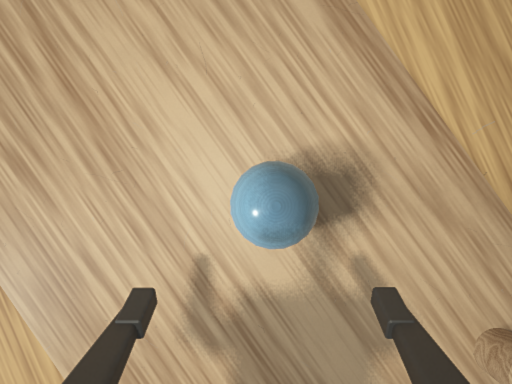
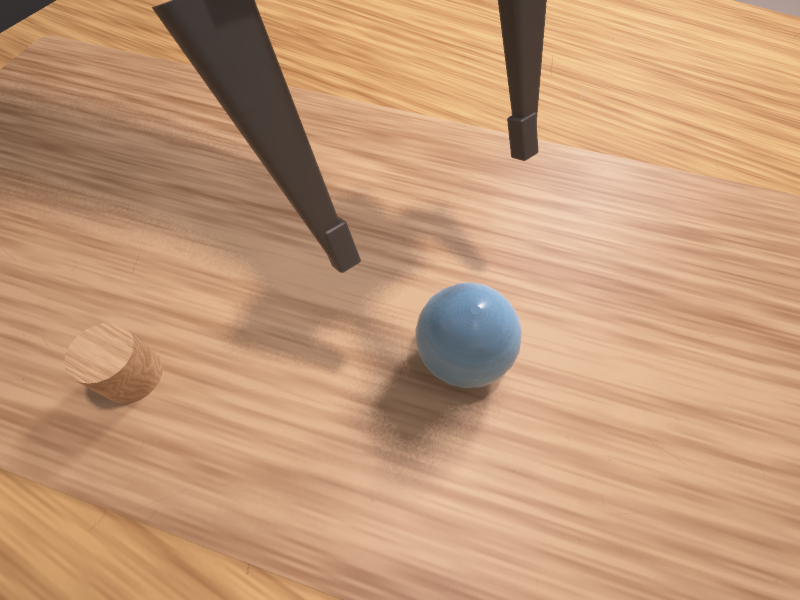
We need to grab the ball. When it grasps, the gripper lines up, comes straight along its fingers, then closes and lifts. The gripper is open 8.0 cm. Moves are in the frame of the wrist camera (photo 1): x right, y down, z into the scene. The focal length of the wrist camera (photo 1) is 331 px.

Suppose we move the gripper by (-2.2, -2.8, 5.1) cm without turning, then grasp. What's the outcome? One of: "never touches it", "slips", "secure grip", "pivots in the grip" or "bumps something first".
bumps something first
